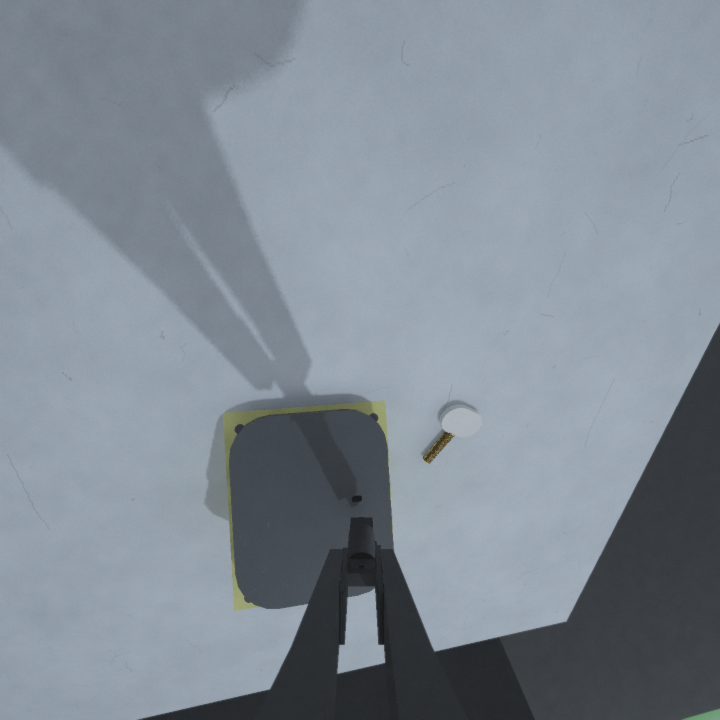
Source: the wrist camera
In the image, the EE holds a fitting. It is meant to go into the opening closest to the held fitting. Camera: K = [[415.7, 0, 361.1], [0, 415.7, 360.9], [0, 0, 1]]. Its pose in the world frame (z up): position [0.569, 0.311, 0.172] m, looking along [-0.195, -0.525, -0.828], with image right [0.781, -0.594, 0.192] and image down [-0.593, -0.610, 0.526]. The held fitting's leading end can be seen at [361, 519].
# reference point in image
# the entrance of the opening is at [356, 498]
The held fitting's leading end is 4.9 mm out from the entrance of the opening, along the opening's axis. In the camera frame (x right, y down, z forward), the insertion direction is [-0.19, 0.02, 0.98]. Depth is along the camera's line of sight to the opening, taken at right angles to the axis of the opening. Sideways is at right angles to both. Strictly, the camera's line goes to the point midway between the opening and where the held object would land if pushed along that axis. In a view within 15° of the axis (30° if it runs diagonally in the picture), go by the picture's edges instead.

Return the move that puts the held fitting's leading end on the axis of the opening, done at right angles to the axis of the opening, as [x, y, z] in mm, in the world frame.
[4.2, 6.3, -4.9]
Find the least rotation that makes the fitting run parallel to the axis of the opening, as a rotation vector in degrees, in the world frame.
[6, 7, -6]
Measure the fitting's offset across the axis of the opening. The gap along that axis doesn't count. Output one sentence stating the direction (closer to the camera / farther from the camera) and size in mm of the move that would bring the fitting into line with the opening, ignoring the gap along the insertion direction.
Move it 8.5 mm closer to the camera.
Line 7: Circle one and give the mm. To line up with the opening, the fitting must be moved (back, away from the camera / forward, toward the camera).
Forward, toward the camera, 8.5 mm
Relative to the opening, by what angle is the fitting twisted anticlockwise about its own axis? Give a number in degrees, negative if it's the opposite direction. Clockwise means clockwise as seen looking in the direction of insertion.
-3
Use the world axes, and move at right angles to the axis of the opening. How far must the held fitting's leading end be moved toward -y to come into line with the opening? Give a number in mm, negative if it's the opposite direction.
-6.3
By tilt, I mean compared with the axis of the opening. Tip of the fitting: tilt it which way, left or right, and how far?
10° to the left
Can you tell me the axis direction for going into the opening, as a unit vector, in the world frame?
[-0.35, -0.41, -0.84]
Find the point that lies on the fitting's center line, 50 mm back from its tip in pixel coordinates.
[361, 570]
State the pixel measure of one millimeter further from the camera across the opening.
1.9
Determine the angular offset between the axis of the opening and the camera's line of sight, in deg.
20°
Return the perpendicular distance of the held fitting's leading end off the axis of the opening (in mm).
9.0 mm
